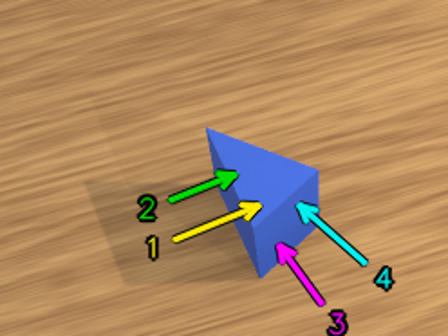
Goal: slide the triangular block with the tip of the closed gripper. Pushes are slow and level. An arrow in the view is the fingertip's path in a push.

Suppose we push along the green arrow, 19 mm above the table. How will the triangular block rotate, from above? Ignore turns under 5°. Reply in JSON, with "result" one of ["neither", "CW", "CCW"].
{"result": "CW"}
